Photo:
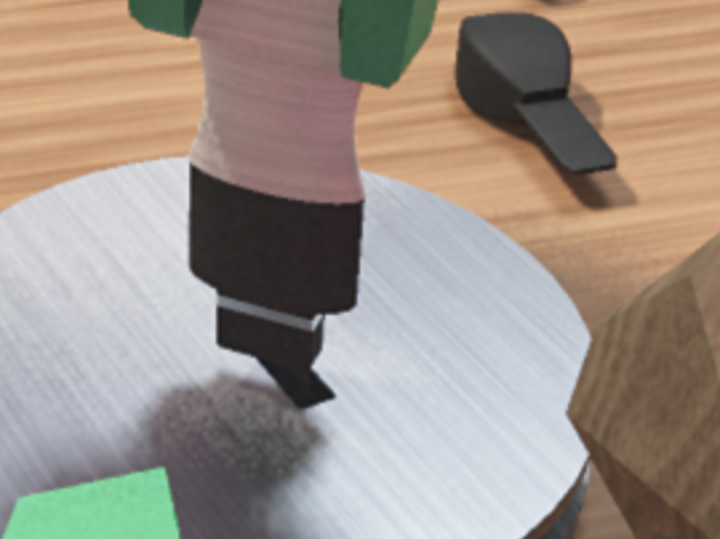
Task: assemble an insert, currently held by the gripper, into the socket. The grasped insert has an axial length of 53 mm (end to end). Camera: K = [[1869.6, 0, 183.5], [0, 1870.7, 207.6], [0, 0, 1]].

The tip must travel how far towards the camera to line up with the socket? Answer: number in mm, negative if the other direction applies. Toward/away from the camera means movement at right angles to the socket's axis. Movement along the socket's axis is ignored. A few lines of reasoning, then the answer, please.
Tip at (269,349), socket at (291,372)
Gap along the axis ≈ 4.8 mm
Pushed straight in, it lands at (267,381)
Its miss has a component of 10.4 px closer to the camera
Scale that way ≈ 5.6 px/mm
Offset = 10.4 / 5.6 = 1.9 mm
Answer: -1.9
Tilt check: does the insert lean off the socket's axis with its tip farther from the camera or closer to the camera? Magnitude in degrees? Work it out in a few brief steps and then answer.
If it were straight, the insert would be seen about 50° from end-on
It's seen about 51° from end-on
Its rear end leans 51 - 50 = 1° farther from the camera, so its tip points closer to the camera
Answer: Closer, 1°
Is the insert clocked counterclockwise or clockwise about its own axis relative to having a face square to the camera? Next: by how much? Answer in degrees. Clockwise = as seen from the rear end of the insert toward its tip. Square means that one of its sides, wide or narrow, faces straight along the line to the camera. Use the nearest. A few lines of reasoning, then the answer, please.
Across its tip, its midline runs from (224,337) to (314,362)
Square to the camera, that would run from (220,347) to (317,351)
So it's rolled about 20° clockwise
Answer: Clockwise, 20°
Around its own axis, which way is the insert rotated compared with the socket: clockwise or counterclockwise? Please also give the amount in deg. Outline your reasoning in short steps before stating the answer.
Across its tip, its midline runs from (224,337) to (314,362)
Matched to the socket, that would run from (245,322) to (293,377)
So it's rolled about 38° counterclockwise
Answer: Counterclockwise, 38°
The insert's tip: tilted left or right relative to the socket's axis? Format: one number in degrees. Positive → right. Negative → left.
0
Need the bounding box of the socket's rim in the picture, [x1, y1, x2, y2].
[249, 338, 335, 408]
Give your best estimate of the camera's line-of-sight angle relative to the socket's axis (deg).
50°
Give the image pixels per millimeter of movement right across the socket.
8.6
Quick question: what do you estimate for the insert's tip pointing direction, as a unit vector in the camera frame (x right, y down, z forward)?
[-0.01, 0.82, 0.57]
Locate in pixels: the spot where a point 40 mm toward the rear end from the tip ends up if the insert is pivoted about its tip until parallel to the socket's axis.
(283,47)
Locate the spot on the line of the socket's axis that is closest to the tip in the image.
(293,340)
